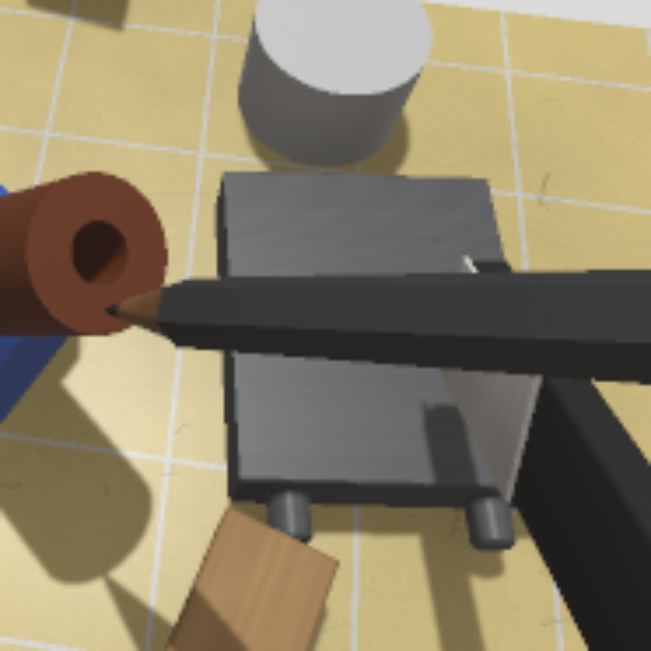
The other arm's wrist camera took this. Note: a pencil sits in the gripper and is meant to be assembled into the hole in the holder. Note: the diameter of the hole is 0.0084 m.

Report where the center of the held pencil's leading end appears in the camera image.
(108, 310)
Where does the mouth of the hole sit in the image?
(99, 253)
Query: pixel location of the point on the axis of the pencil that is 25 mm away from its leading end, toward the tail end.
(243, 314)
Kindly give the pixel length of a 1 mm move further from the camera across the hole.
6.8
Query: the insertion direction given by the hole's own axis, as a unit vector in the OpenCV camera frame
[-0.51, 0.11, 0.85]
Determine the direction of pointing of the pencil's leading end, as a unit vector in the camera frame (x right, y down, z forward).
[-0.54, 0.07, 0.84]
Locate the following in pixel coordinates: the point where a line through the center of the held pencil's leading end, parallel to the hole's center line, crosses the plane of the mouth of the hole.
(97, 310)
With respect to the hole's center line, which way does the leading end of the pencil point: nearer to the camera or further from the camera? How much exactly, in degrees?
2° nearer
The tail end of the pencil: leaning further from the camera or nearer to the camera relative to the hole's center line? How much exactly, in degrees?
2° further
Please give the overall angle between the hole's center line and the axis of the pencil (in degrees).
3
